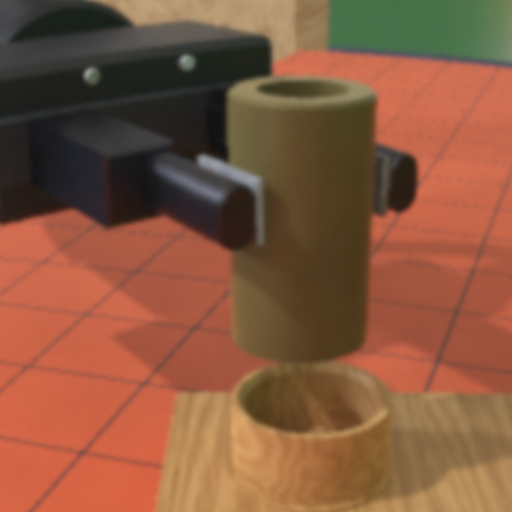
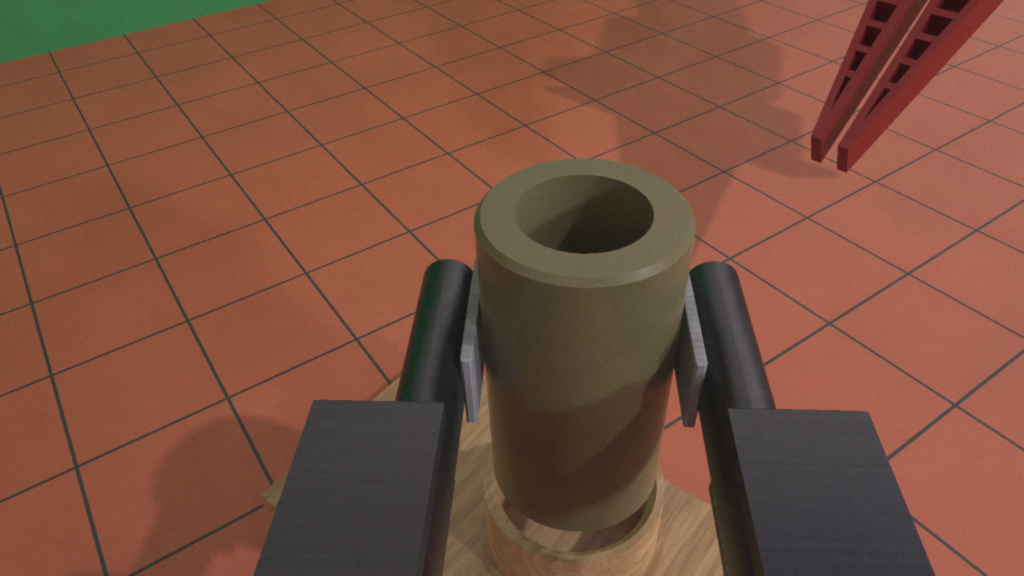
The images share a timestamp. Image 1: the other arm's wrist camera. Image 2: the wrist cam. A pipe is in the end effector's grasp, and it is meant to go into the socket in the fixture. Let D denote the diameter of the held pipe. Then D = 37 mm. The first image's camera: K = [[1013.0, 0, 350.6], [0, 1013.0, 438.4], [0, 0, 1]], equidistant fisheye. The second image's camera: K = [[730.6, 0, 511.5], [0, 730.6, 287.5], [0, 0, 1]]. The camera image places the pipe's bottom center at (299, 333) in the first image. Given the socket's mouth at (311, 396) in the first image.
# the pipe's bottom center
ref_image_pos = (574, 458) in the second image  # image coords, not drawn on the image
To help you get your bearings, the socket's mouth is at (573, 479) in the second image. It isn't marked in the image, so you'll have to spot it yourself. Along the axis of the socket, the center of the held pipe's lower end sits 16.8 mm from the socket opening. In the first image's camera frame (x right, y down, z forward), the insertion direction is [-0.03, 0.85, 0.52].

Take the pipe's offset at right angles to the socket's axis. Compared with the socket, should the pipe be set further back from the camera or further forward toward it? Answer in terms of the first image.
Further forward
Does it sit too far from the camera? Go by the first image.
Yes.
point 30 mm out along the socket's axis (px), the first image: (313, 296)
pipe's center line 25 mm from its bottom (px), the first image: (300, 247)
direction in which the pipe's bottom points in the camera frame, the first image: [-0.03, 0.85, 0.52]
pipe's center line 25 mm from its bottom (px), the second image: (577, 383)
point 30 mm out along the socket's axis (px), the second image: (576, 398)
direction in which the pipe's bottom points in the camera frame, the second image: [0.03, 0.76, 0.65]
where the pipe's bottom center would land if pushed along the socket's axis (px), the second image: (572, 500)
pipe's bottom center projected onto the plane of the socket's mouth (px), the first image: (298, 387)
